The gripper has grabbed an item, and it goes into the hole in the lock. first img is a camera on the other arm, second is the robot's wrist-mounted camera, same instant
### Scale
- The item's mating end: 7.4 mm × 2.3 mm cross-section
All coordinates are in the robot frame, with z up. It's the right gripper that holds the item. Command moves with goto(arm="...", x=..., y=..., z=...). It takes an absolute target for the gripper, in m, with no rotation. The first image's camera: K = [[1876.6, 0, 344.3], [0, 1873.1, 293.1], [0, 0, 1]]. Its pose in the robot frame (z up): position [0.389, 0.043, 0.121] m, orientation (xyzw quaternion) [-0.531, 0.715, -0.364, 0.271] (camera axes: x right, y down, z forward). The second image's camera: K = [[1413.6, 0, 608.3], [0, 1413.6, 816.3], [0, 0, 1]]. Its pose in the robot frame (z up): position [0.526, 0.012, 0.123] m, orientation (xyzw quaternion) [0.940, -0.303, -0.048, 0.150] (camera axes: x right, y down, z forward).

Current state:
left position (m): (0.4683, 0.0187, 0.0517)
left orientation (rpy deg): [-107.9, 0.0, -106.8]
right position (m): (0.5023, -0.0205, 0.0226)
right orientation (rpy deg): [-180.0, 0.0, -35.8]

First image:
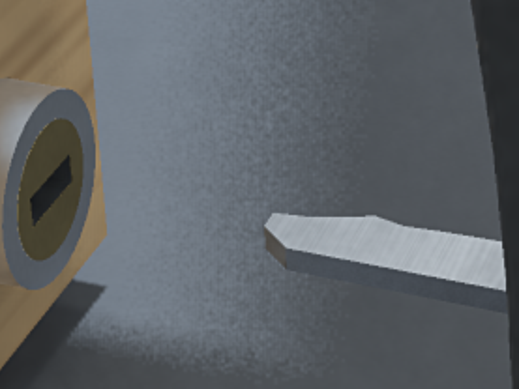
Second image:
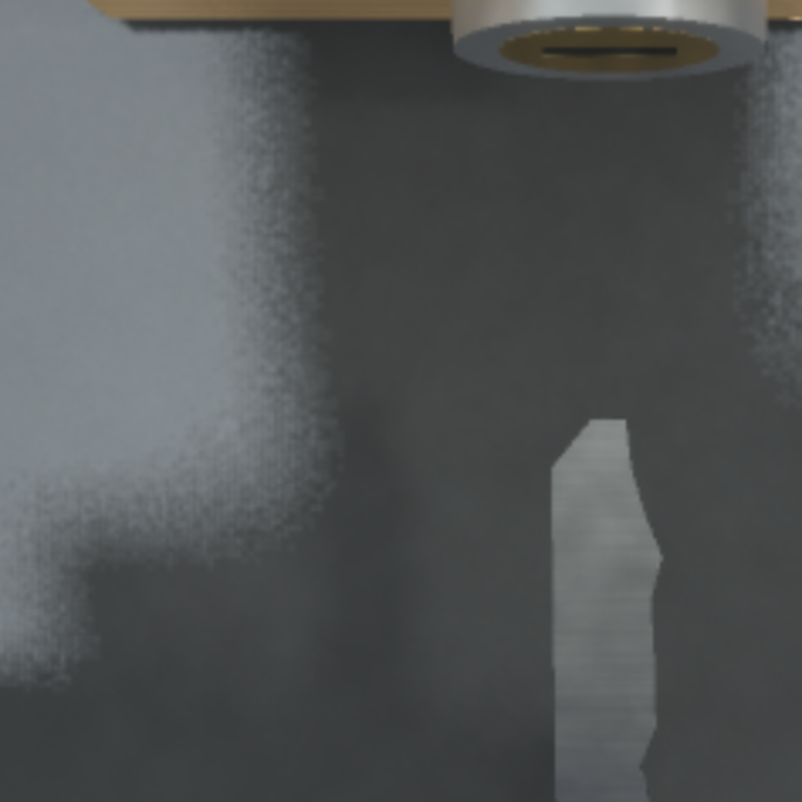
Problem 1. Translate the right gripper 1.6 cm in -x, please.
goto(arm="right", x=0.4863, y=-0.0205, z=0.0226)
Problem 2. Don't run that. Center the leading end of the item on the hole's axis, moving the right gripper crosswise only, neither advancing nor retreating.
goto(arm="right", x=0.5024, y=-0.0205, z=0.0223)
